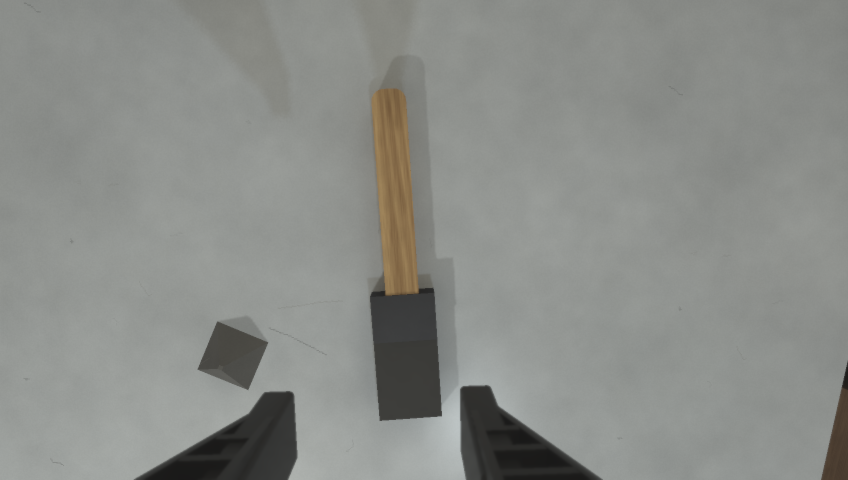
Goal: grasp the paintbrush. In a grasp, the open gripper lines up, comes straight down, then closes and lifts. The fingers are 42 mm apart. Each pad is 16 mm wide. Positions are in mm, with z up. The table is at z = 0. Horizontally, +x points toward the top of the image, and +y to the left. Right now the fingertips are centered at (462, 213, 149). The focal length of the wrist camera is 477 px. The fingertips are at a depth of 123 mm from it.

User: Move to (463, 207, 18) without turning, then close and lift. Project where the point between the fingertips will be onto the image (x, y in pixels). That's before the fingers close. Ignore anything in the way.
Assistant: (406, 299)

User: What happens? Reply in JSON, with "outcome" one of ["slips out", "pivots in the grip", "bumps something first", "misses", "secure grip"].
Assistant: {"outcome": "misses"}
